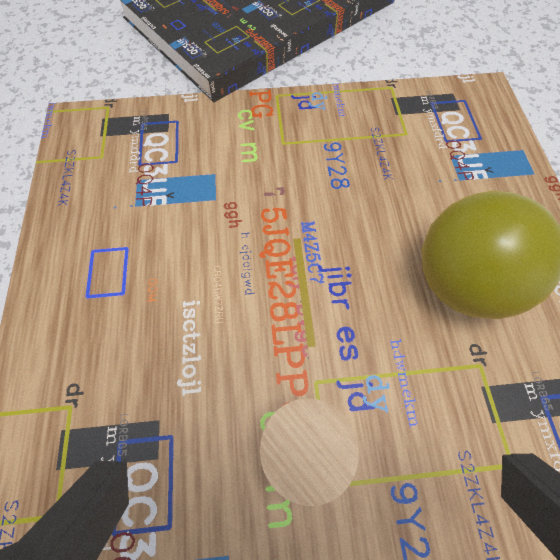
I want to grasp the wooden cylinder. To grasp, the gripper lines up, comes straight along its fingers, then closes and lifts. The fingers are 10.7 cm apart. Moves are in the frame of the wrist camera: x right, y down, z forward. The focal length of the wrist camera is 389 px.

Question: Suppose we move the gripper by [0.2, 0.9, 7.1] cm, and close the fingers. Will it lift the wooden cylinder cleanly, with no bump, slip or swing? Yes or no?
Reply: Yes
